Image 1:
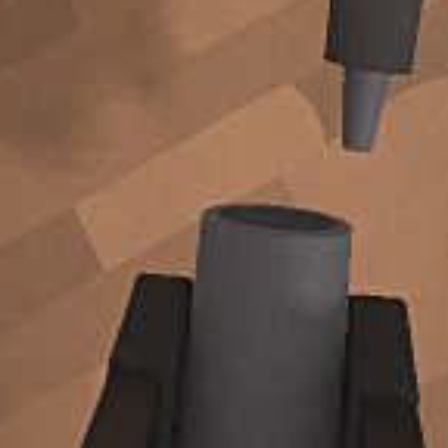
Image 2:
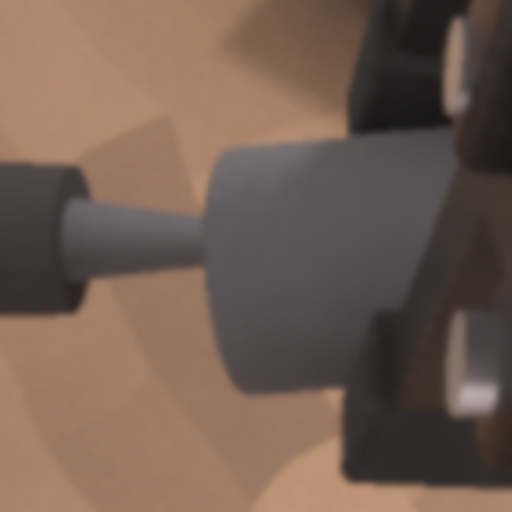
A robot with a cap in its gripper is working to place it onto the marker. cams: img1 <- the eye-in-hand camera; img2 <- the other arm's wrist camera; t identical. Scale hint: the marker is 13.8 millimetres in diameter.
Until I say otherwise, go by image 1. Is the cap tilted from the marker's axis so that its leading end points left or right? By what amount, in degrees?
Left, 3.9°

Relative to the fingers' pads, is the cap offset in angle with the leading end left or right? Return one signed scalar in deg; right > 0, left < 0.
0.0

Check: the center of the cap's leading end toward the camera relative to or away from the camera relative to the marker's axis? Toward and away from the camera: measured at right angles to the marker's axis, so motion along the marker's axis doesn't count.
Toward

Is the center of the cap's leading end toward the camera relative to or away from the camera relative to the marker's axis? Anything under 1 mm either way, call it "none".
Toward

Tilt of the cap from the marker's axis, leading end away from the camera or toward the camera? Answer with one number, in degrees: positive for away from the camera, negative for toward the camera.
5.3

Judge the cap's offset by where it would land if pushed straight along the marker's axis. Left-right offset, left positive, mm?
8.9 mm

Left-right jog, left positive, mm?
-8.9 mm
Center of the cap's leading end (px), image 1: [277, 218]
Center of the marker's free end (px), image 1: [356, 149]
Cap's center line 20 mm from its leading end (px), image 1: [260, 415]
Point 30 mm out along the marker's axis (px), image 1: [325, 395]
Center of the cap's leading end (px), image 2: [237, 272]
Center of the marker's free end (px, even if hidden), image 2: [207, 241]
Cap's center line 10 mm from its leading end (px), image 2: [372, 260]
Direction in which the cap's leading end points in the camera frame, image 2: [-1.00, 0.09, 0.05]
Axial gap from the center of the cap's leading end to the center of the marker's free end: 0.62 cm
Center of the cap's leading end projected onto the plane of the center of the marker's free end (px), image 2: [153, 271]
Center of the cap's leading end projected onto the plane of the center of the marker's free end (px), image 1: [285, 163]
